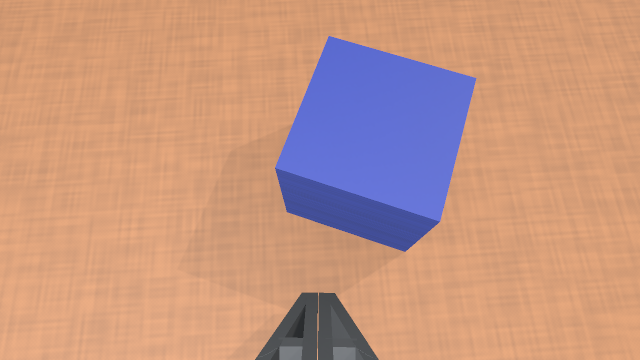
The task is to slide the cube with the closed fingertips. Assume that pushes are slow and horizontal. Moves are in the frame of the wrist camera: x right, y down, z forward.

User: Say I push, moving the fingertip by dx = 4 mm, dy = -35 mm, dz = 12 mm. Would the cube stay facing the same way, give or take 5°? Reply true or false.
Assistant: false

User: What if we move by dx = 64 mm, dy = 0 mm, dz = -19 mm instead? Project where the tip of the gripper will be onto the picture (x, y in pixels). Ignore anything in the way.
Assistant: [606, 341]

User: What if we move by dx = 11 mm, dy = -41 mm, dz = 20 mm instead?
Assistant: [353, 162]

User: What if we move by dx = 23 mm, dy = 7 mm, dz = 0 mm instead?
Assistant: [402, 337]

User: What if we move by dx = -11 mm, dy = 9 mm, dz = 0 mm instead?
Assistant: [277, 348]
